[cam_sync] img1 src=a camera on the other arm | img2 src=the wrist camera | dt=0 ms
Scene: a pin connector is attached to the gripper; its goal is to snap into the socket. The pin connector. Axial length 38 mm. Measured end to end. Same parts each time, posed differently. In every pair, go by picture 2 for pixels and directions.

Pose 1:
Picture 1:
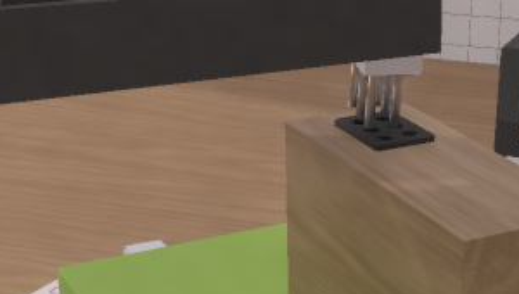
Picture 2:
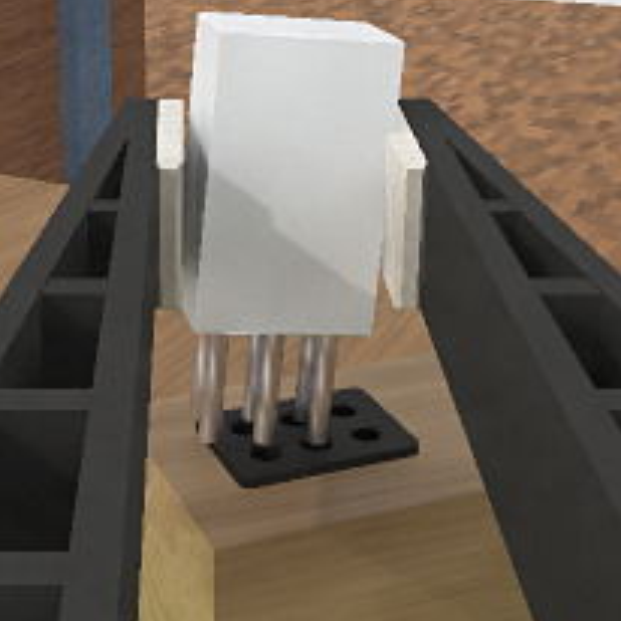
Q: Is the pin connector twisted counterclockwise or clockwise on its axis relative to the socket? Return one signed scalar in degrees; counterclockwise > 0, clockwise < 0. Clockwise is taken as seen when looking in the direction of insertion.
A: -10
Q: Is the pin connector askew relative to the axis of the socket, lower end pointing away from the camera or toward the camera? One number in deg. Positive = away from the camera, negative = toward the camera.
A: -4
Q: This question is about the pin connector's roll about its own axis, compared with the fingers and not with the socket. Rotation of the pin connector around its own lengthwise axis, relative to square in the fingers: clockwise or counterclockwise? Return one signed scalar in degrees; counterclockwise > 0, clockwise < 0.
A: 10
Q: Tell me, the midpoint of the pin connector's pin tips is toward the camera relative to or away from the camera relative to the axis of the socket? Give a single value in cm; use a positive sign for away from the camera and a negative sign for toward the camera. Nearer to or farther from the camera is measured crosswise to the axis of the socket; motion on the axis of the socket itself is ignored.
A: -0.17
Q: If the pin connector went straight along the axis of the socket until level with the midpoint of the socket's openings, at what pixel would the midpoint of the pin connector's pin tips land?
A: (257, 437)
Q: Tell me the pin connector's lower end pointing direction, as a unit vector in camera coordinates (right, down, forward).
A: [-0.09, 0.98, 0.16]
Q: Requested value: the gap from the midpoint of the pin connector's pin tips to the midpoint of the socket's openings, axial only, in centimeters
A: 0.10 cm

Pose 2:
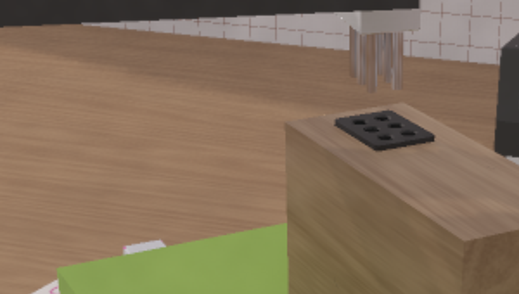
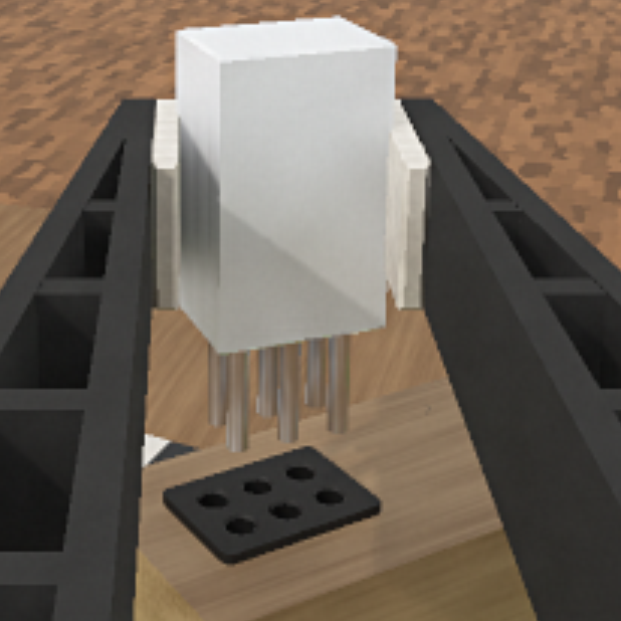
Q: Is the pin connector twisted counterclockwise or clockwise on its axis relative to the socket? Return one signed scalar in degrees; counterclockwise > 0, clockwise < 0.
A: -10
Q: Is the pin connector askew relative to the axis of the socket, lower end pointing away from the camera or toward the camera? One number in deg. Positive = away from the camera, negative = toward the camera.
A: 0
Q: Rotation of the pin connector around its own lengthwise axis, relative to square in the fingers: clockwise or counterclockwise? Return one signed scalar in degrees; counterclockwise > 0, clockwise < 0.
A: 19
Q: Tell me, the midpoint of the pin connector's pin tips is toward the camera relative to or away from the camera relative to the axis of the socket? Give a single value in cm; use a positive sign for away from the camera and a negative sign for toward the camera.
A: -0.17
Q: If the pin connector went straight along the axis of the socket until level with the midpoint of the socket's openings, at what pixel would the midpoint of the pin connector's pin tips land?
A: (276, 506)
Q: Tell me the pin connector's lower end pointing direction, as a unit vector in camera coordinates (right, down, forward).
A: [0.00, 0.97, 0.26]
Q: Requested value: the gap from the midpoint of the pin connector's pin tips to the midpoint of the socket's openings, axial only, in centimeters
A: 0.88 cm
